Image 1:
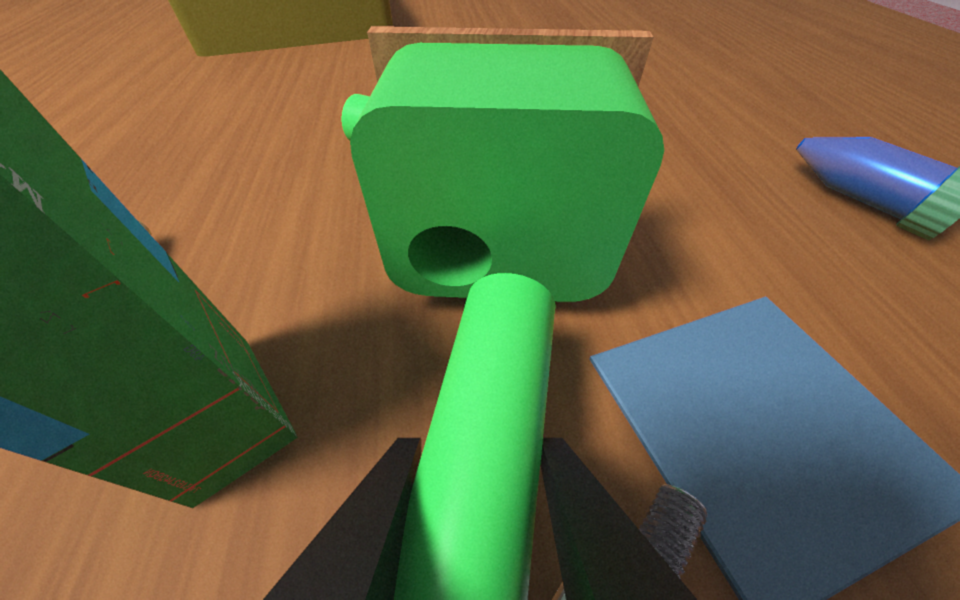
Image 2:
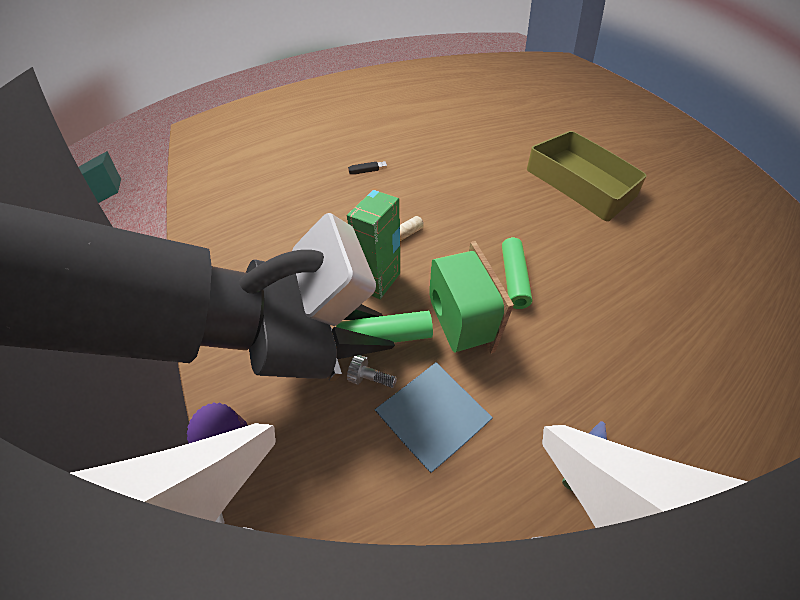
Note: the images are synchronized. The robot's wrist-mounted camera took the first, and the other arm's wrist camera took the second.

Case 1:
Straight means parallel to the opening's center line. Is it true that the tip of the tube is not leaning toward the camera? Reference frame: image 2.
No
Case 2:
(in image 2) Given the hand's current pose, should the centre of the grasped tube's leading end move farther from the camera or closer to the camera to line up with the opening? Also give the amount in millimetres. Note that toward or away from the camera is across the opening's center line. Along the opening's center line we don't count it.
6.7 mm farther
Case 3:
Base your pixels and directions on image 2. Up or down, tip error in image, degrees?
Down 7°
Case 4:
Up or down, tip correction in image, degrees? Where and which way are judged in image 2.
Up 7°
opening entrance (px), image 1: x=449, y=258
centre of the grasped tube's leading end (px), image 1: x=511, y=303
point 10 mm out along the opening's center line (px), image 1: x=446, y=285
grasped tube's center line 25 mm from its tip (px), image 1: x=494, y=389
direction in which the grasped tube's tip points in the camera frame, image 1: [0.20, -0.76, 0.62]
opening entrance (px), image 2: x=437, y=302
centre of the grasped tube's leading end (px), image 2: x=430, y=324
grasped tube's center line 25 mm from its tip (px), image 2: x=400, y=327
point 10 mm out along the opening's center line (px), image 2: x=426, y=305
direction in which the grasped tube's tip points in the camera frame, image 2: [0.99, -0.12, 0.08]
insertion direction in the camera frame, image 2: [0.96, -0.24, 0.17]
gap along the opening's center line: 12.6 mm
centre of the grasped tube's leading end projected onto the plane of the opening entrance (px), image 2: x=443, y=320
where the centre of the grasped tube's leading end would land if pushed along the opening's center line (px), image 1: x=511, y=269
